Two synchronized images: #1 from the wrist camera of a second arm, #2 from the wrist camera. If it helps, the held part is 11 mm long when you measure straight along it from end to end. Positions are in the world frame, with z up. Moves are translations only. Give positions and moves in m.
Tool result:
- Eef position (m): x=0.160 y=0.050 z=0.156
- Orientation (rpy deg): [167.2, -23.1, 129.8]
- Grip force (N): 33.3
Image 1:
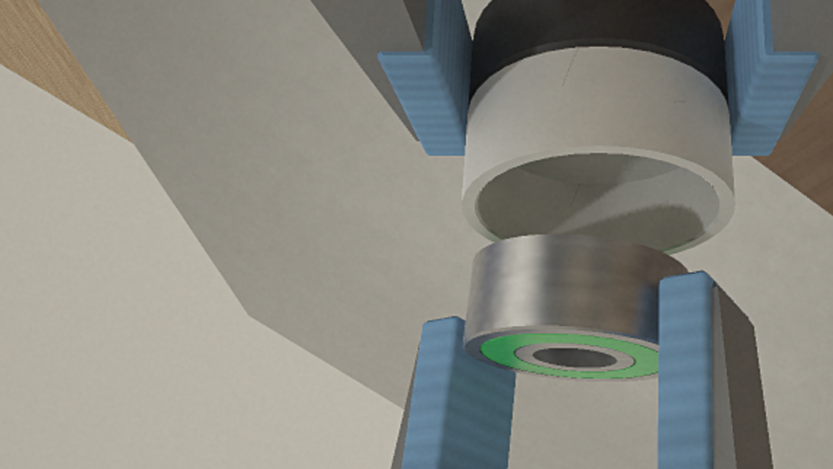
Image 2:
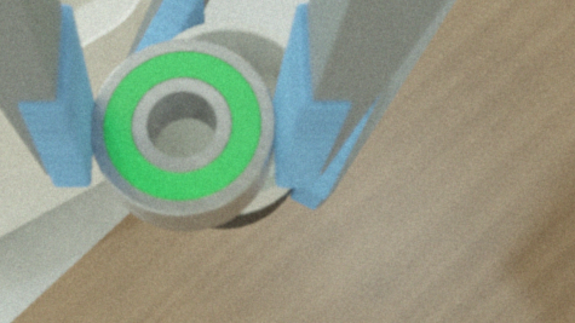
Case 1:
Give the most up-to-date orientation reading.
[167.2, -23.1, 129.8]
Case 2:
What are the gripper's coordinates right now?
x=0.160 y=0.050 z=0.156
